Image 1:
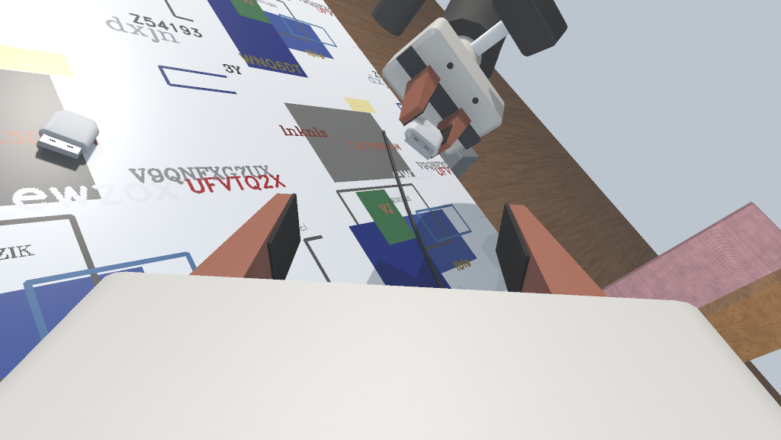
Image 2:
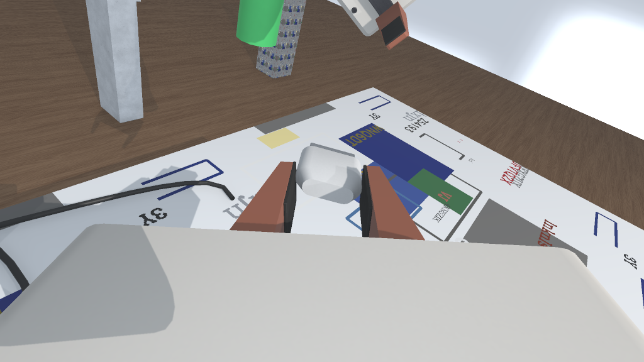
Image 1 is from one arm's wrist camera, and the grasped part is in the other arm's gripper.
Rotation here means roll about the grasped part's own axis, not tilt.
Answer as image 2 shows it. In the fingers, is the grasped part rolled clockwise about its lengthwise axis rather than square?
Yes

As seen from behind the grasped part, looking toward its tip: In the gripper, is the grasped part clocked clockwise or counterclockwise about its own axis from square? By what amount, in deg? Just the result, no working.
Clockwise, 13°

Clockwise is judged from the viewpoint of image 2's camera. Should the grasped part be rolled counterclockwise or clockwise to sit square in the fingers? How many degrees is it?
Counterclockwise, 13°

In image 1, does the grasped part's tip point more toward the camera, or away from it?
Toward

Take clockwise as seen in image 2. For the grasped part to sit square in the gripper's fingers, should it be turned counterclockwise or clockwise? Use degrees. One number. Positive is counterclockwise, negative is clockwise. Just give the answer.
13
